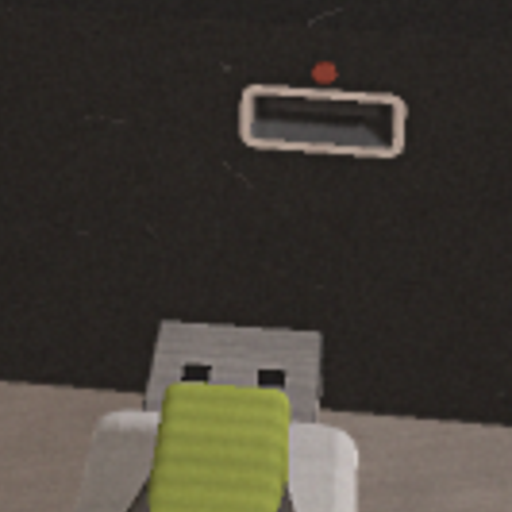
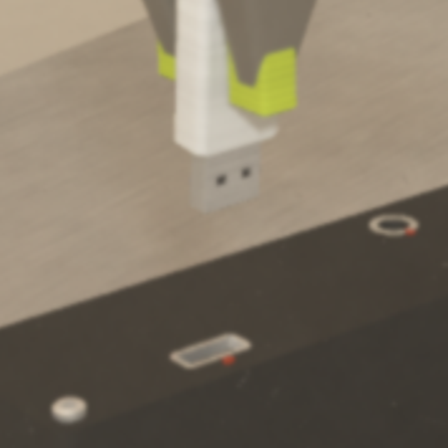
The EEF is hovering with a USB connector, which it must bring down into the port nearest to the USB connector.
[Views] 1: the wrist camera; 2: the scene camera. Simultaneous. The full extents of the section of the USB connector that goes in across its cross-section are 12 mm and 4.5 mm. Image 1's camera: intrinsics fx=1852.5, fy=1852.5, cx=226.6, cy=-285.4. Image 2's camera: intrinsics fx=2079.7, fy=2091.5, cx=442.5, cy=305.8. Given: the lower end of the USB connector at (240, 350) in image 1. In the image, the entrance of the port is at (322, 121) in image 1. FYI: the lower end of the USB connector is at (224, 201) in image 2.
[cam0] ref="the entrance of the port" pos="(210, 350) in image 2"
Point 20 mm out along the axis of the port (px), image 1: (307, 282)
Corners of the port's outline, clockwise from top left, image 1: (251, 92), (395, 103), (392, 149), (250, 138)
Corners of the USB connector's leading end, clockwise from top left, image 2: (189, 205), (243, 187), (259, 197), (204, 215)
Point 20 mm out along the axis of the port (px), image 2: (206, 247)
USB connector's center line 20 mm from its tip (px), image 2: (227, 95)
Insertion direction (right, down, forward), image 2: [-0.01, 0.91, 0.41]
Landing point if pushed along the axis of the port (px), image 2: (229, 343)
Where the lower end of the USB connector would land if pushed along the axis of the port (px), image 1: (272, 120)

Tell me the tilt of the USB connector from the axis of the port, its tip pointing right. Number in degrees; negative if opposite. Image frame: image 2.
-3

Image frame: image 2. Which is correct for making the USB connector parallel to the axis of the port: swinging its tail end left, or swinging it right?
Left

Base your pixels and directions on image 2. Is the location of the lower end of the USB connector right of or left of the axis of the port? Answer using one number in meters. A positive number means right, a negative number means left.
0.003

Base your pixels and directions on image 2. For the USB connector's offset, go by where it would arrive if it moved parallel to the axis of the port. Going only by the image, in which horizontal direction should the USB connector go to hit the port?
Leftward

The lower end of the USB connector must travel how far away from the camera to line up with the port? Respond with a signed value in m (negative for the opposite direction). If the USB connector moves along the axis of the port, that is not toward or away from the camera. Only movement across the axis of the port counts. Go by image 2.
-0.003

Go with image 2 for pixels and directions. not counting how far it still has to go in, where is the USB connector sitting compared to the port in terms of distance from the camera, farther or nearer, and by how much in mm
farther, 3 mm

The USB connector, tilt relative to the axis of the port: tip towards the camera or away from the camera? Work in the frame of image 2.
Away

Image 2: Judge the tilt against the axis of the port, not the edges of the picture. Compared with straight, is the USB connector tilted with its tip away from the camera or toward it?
It's tilted with its tip away from the camera.

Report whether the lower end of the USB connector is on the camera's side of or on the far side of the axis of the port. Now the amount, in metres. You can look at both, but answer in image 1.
Far side, 0.001 m
